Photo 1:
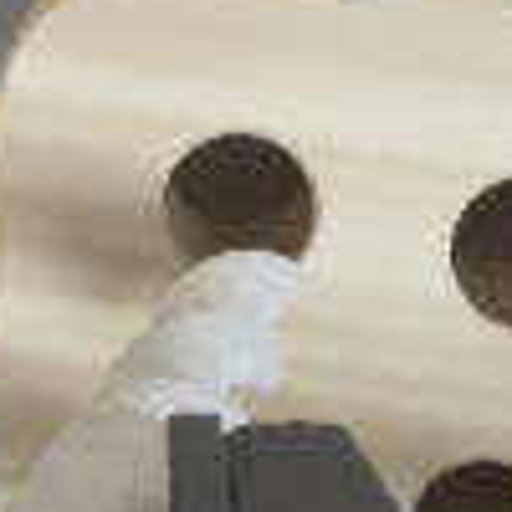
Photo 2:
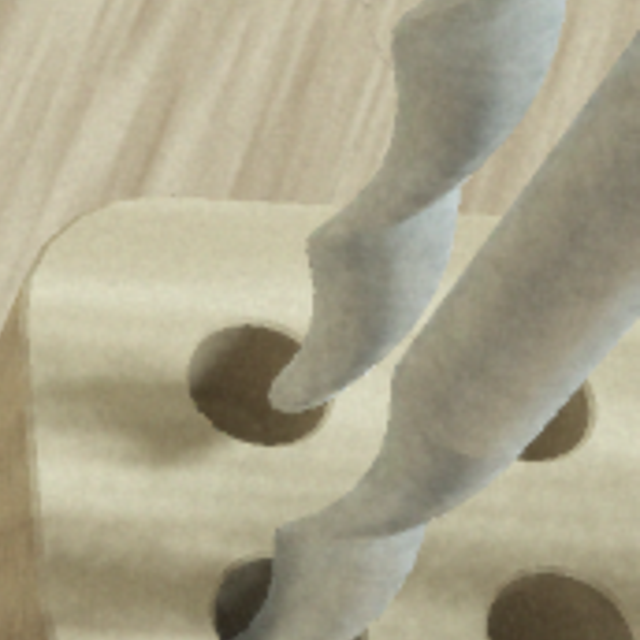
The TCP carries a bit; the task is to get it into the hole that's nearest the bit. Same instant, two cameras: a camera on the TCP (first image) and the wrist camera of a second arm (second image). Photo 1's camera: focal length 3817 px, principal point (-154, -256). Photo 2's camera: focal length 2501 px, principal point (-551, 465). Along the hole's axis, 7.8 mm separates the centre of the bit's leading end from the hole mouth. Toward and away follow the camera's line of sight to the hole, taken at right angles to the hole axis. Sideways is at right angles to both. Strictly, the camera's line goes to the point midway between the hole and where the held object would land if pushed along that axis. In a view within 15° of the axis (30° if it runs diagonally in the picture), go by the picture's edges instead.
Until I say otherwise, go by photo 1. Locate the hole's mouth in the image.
(238, 210)

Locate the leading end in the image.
(244, 300)

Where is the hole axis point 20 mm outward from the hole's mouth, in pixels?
(240, 266)

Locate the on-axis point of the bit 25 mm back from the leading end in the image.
(194, 380)

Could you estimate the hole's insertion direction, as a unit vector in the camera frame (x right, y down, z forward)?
[0.10, -0.03, 0.99]

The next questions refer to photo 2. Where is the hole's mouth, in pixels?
(259, 381)

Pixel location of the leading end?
(320, 374)

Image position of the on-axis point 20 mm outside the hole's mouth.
(367, 212)

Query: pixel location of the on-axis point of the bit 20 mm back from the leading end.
(403, 193)

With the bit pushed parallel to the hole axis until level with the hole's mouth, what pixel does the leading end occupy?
(279, 435)

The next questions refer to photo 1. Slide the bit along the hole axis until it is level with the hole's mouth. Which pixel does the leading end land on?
(243, 277)

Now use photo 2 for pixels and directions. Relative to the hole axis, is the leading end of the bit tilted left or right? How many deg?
5° right

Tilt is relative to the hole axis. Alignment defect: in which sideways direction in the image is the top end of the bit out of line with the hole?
Left

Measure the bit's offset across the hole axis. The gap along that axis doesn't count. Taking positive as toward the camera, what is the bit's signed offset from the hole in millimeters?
+2.8 mm

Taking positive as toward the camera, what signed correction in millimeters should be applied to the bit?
-2.8 mm
